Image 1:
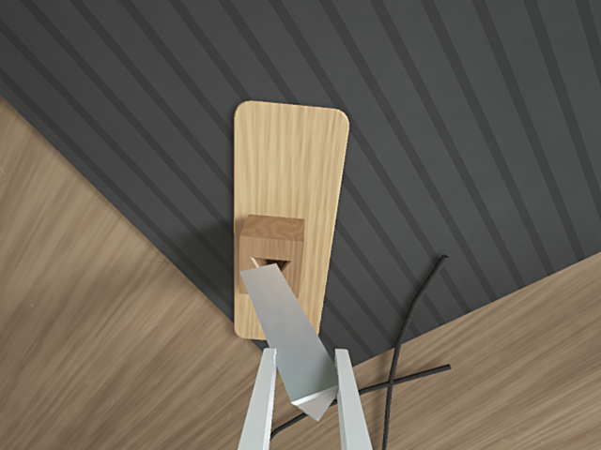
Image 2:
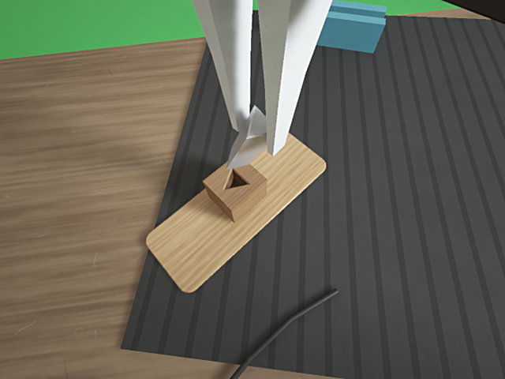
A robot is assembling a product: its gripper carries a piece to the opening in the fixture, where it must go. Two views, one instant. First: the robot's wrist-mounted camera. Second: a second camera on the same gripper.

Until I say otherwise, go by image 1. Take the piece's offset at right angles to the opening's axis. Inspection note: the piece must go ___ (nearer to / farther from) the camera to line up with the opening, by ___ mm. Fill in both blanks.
Farther from, 5 mm
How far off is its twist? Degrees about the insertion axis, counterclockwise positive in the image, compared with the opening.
+5
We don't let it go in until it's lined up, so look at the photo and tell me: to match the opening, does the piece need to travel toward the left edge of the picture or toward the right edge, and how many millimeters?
Toward the right edge, 5 mm
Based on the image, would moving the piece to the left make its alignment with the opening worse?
Yes
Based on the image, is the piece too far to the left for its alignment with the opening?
Yes
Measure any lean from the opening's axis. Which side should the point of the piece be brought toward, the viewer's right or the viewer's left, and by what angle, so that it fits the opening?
The viewer's right, 23°
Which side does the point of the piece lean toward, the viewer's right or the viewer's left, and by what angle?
The viewer's left, 23°
